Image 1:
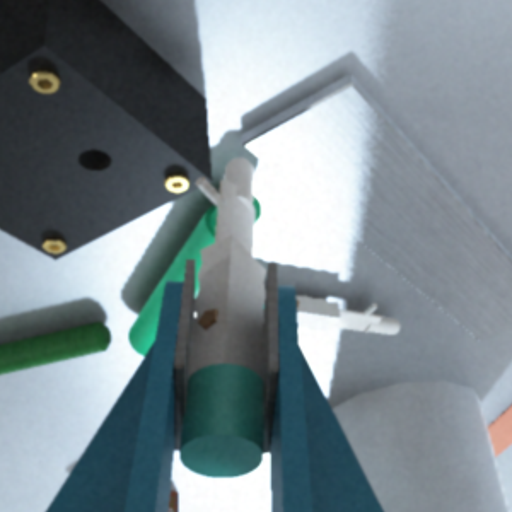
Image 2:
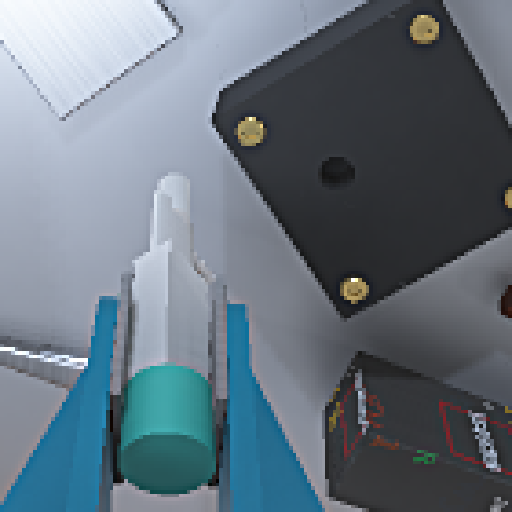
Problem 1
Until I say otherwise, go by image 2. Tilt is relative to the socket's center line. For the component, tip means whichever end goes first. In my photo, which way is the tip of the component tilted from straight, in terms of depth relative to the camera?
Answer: Toward the camera

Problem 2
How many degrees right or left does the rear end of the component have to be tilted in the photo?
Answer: 7° left.

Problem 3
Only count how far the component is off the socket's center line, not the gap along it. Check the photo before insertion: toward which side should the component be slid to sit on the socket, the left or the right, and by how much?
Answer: The right, 29.8 mm

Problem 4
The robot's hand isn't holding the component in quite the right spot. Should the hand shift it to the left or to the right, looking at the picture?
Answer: It should shift it to the right.

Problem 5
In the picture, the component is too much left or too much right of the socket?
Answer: Too much left

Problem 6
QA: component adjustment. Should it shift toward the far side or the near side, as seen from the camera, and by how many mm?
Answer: Near side, 4.0 mm
